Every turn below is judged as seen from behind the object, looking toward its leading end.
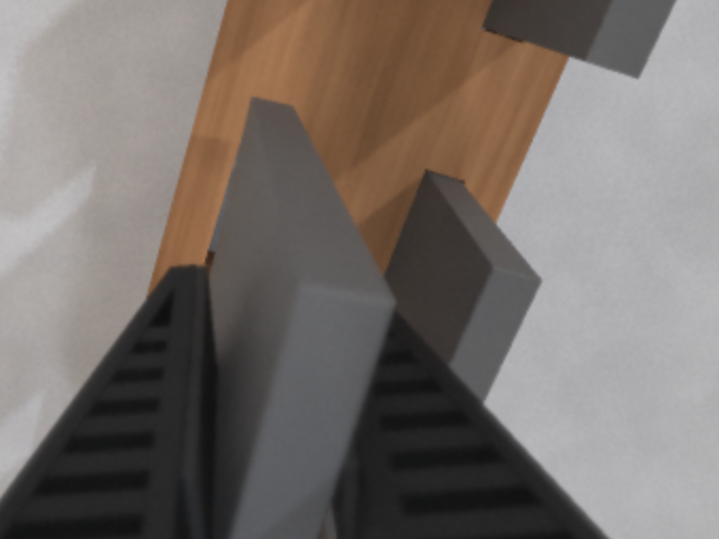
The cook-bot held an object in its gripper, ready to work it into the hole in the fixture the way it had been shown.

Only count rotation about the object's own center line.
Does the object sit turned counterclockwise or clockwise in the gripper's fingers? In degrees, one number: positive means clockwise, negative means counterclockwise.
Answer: 16

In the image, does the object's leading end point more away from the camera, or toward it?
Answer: Away
